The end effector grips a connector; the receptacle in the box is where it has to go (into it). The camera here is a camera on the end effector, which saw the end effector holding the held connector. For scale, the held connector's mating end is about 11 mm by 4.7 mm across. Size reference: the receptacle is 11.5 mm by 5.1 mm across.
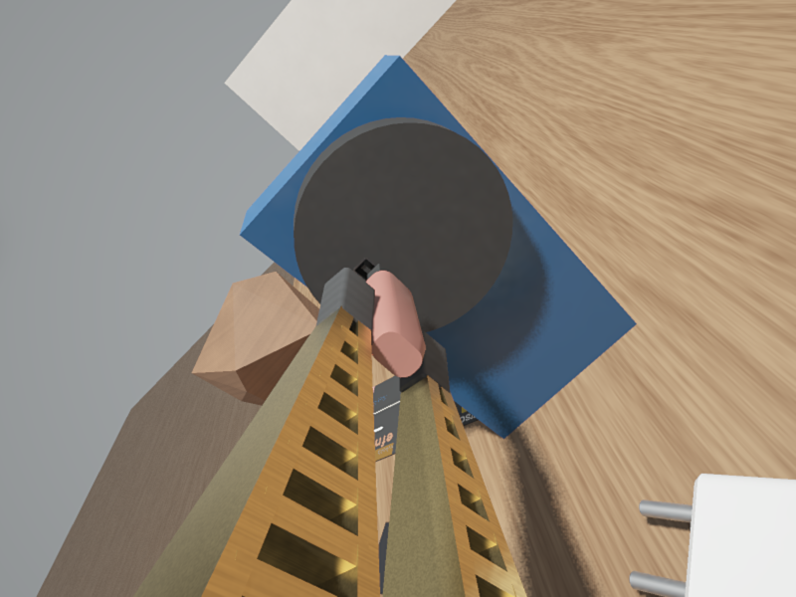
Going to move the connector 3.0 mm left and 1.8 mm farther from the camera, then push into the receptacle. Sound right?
No. Swing the connector's rear end 4.7 degrees right and 7.4 degrees farther from the camera, pivoting on its tip. Then make that move, and slide it straight in.
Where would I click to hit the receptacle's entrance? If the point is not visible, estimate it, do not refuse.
[373, 276]
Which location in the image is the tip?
[387, 281]
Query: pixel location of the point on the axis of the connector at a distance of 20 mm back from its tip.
[390, 307]
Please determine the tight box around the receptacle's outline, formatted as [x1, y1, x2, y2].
[354, 258, 393, 293]
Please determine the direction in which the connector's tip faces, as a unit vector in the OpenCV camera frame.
[-0.06, -0.34, 0.94]
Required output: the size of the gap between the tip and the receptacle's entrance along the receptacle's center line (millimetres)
10.8
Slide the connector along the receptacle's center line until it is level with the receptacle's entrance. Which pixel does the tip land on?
[381, 267]
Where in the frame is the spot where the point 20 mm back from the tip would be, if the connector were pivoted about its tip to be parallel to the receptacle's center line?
[400, 314]
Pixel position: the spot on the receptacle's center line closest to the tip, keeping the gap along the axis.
[379, 291]
